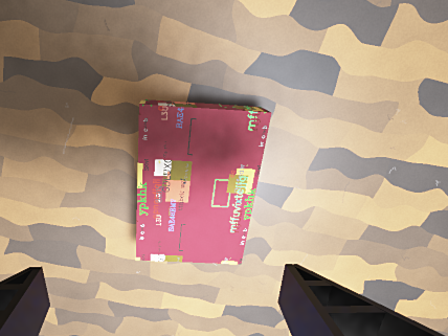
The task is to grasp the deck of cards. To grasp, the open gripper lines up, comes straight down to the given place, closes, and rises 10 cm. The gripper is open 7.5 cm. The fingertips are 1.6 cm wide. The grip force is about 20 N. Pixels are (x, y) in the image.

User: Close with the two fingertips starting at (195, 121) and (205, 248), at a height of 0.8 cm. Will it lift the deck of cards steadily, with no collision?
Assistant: No.
